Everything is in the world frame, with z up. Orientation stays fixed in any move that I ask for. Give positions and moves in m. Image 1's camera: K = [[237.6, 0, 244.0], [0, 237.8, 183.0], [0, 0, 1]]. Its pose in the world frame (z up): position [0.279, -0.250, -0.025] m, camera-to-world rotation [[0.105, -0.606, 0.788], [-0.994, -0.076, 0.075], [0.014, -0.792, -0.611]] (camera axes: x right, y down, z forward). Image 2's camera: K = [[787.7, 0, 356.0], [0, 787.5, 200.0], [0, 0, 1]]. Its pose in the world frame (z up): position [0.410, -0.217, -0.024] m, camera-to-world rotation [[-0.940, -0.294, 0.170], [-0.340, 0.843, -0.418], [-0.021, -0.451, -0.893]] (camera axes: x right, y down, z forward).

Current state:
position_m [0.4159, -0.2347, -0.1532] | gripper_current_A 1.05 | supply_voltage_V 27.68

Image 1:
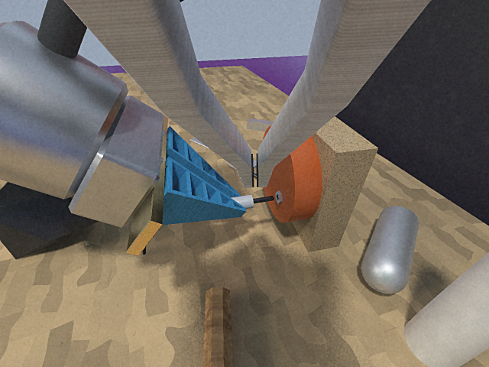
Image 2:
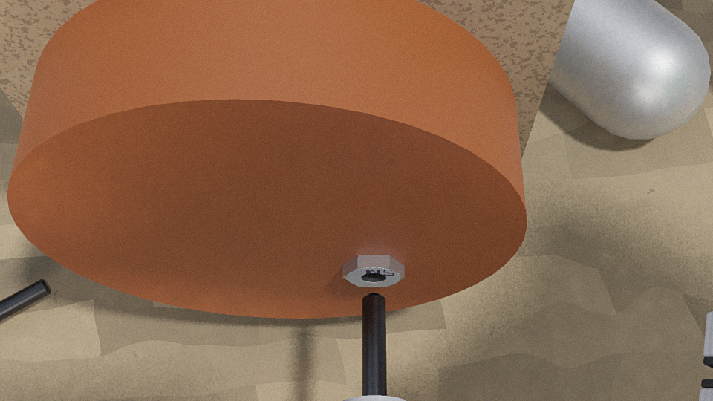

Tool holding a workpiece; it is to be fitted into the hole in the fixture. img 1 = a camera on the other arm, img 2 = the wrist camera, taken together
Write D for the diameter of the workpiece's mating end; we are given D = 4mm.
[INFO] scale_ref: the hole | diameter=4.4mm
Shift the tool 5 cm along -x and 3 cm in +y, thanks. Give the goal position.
[0.3659, -0.2047, -0.1532]
